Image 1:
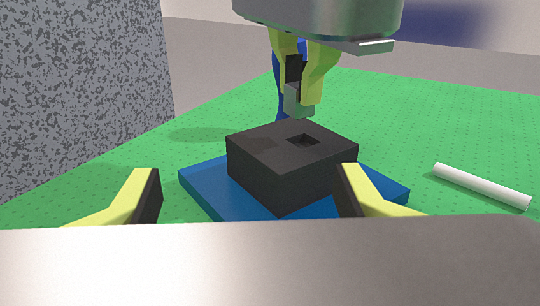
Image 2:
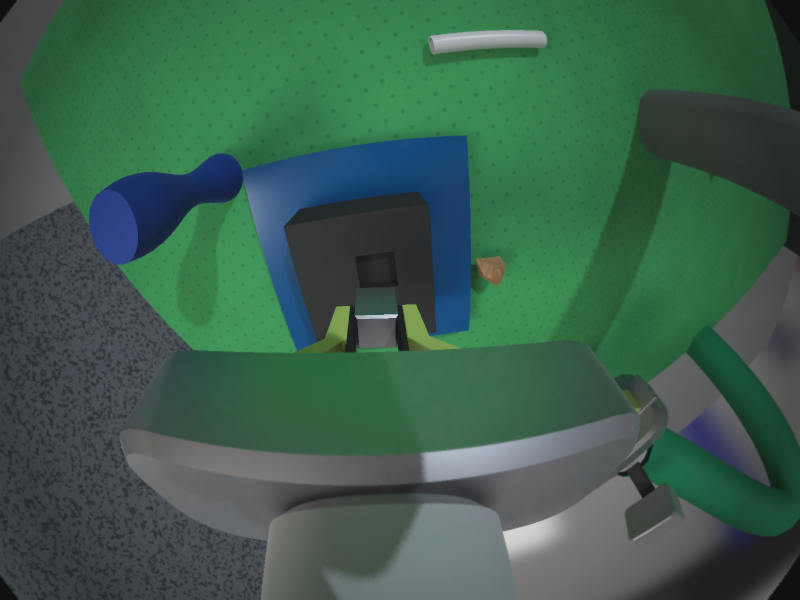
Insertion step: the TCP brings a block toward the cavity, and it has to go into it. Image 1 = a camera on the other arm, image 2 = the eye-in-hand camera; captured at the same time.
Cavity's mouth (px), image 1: (303, 140)
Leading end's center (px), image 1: (298, 114)
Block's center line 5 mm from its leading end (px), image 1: (298, 108)
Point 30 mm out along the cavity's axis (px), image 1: (305, 102)
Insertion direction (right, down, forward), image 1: [-0.01, 0.87, 0.50]
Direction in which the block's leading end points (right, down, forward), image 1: [0.01, 0.86, 0.50]
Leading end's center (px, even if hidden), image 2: (375, 302)
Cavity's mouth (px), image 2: (376, 271)
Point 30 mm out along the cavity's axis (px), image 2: (378, 304)
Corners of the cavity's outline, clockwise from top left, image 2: (354, 256), (394, 251), (398, 286), (361, 290)
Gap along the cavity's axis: 21.2 mm
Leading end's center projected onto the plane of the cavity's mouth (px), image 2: (375, 279)
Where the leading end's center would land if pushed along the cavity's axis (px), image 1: (297, 141)
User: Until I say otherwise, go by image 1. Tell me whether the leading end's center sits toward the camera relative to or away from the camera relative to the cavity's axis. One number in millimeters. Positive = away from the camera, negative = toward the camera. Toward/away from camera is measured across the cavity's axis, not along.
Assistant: -1.9
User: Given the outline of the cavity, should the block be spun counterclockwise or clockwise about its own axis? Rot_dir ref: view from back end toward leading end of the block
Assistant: Counterclockwise
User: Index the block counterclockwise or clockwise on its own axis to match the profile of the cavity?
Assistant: Counterclockwise
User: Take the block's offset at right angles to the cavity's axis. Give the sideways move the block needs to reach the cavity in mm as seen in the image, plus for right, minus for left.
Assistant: +4.2 mm
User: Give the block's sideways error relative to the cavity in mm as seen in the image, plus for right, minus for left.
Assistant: -4.2 mm
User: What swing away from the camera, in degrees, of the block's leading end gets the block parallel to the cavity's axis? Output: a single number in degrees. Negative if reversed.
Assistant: -1
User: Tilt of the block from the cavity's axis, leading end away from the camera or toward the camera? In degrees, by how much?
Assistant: Away, 1 degree
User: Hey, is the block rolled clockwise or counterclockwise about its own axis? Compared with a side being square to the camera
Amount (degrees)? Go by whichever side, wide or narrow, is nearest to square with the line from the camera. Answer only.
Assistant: Counterclockwise, 34 degrees
